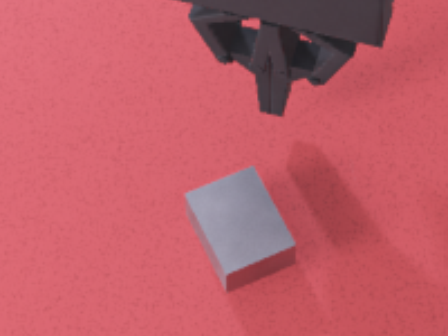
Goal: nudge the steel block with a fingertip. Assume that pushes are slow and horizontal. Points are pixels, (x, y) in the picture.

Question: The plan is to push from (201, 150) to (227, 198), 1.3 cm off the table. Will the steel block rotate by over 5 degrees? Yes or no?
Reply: No
